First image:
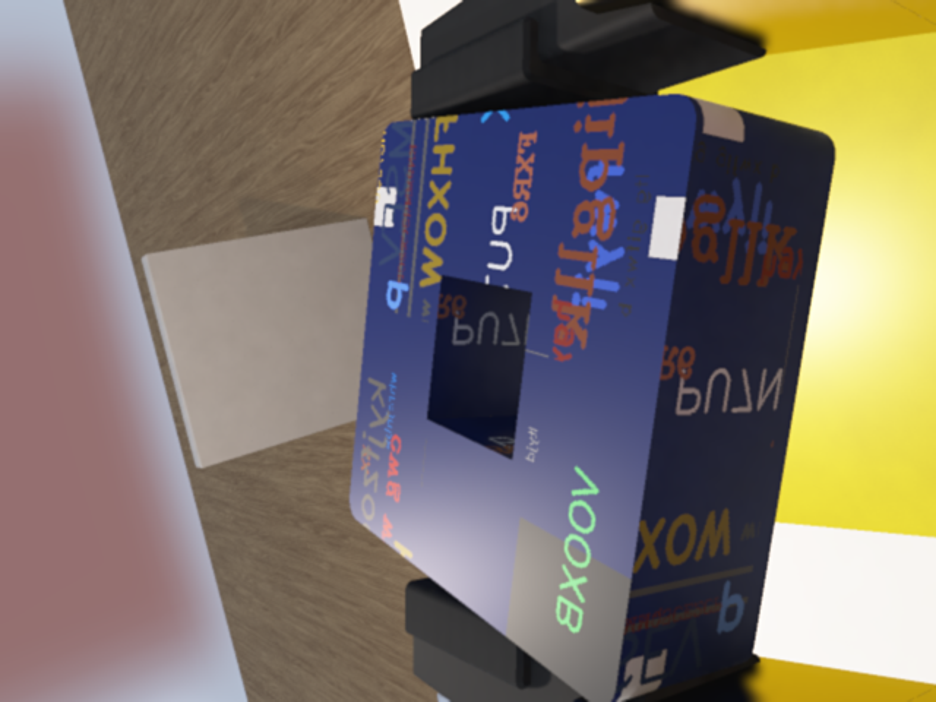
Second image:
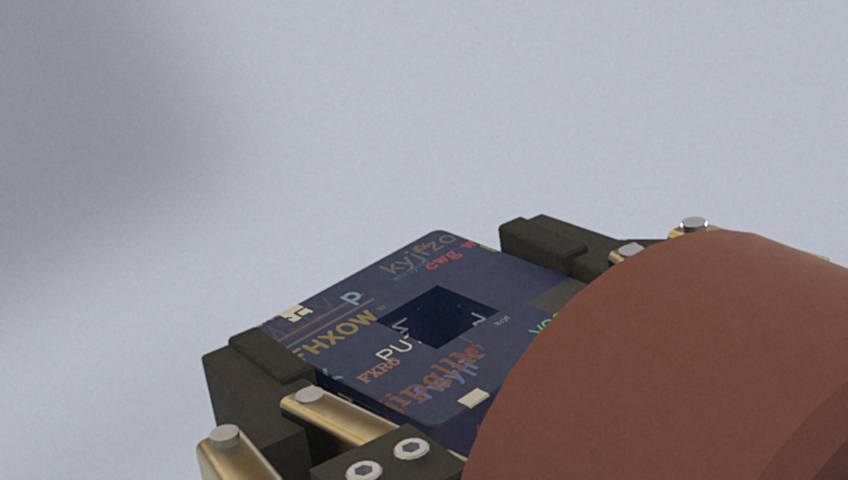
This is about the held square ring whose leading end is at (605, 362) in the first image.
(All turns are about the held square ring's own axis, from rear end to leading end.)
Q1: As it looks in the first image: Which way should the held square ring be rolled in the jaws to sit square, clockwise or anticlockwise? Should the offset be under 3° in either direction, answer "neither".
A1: Anticlockwise
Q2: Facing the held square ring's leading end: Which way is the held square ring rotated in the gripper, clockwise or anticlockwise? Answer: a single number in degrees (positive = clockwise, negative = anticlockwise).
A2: -10
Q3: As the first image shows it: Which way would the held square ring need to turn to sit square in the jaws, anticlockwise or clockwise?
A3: Anticlockwise
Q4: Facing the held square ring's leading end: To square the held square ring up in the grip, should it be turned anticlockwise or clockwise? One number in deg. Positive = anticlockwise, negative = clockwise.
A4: -10
